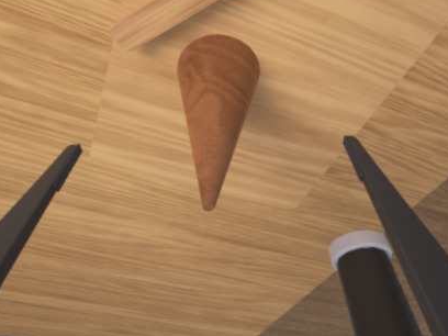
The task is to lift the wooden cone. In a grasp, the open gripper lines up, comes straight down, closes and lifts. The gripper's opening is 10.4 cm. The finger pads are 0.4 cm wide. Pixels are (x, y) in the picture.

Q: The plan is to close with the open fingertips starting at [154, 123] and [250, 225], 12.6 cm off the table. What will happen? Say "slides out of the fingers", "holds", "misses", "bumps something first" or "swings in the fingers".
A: holds
